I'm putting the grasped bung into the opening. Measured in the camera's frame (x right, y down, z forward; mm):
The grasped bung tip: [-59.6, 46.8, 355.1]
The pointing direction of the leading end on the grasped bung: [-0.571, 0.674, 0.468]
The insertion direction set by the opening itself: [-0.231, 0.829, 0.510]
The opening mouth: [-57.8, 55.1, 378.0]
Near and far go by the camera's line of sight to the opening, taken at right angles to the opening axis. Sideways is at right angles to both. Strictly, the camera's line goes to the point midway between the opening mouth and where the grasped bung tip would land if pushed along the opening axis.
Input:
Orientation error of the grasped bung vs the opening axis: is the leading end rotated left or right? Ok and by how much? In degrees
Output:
left, 21.5 deg
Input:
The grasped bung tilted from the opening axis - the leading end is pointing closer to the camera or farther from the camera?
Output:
farther
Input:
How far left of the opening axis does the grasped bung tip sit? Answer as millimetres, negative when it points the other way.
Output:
6
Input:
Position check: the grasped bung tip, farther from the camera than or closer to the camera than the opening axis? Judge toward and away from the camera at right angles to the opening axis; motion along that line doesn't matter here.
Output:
closer
